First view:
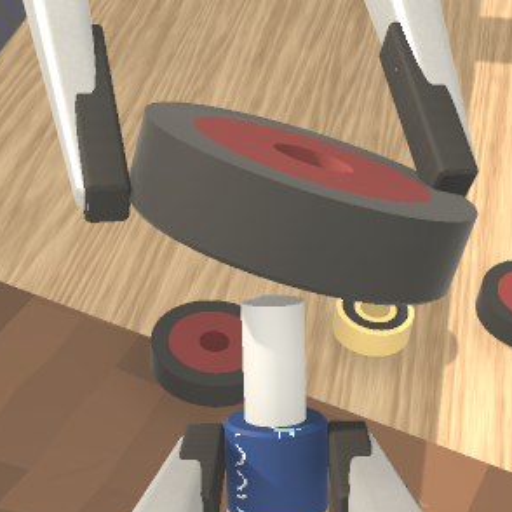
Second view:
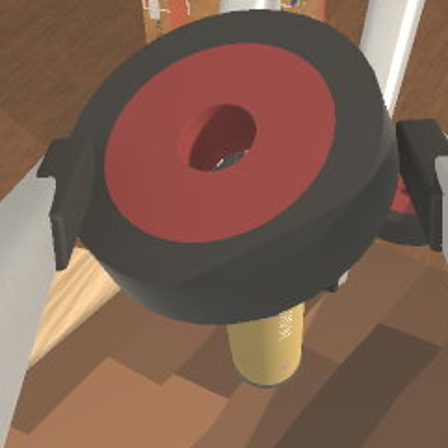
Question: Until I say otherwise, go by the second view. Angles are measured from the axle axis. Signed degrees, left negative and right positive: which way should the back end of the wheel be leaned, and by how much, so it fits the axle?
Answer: +15°
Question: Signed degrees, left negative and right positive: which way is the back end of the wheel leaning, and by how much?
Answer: -15°
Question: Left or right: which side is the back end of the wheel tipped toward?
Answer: Left
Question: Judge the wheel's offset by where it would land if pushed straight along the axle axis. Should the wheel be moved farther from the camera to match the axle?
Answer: No
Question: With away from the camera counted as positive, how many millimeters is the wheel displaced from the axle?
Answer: 1 mm
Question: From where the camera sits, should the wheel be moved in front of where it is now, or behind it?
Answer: in front
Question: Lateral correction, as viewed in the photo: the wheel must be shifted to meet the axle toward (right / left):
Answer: Right
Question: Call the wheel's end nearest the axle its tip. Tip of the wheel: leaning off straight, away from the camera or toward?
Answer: Toward
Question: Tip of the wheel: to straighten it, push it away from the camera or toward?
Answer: Away
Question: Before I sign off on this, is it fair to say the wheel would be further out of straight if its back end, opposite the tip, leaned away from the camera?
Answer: Yes
